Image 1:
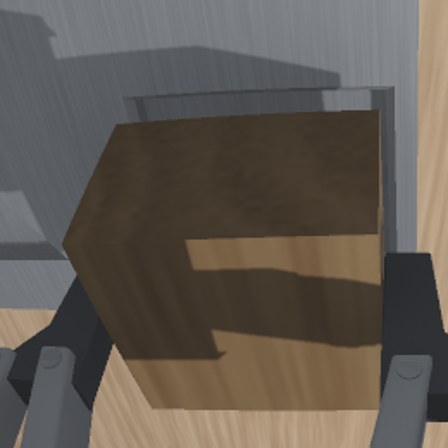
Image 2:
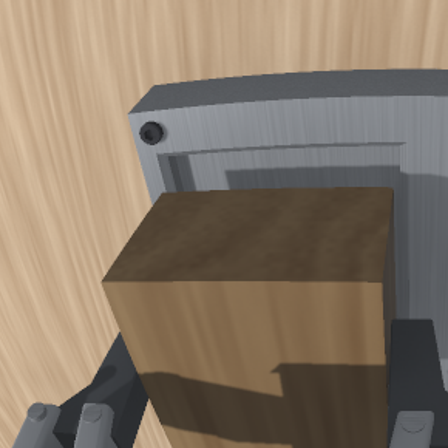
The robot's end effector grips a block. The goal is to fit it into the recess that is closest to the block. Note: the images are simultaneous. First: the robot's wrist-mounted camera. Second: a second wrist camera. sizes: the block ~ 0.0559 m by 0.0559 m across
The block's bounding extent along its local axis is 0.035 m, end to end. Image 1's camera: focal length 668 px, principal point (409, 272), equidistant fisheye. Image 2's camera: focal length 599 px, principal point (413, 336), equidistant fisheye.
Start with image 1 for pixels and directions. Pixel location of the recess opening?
(269, 199)

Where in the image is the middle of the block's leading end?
(262, 214)

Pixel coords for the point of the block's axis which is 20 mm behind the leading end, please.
(250, 280)

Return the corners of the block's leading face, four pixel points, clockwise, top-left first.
(116, 124), (379, 109), (386, 290), (177, 294)

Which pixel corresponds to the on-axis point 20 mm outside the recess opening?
(256, 256)

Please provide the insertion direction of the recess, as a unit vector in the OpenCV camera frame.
[0.00, -0.71, 0.70]

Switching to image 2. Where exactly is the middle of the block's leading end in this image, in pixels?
(286, 284)

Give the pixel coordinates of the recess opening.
(291, 249)

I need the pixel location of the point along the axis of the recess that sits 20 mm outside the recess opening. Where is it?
(279, 299)

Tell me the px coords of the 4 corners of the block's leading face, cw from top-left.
(162, 192), (393, 187), (397, 364), (209, 358)

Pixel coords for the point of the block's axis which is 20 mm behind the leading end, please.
(270, 337)

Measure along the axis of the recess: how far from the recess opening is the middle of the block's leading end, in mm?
10.0 mm

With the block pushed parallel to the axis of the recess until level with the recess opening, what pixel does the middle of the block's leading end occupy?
(292, 260)

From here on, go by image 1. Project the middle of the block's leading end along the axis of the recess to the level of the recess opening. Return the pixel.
(268, 187)

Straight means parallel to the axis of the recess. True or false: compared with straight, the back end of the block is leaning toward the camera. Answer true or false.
false

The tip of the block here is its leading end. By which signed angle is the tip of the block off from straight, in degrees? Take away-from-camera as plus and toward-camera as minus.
-2°

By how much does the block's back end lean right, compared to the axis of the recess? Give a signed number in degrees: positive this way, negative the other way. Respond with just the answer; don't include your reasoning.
2

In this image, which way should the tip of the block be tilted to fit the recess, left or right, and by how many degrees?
Right, 2 degrees

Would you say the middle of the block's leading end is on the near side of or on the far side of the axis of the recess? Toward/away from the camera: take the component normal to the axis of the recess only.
Near side

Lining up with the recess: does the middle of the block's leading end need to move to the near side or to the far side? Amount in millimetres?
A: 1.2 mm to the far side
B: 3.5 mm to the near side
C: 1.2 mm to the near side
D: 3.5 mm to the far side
D

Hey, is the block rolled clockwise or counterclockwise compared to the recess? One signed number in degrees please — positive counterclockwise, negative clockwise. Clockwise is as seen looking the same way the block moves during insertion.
0

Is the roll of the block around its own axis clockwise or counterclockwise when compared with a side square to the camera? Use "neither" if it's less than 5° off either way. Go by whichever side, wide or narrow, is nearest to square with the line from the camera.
Counterclockwise

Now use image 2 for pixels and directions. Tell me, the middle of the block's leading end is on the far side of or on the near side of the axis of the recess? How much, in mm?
3.5 mm to the far side

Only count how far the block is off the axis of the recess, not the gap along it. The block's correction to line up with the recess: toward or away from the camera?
Toward
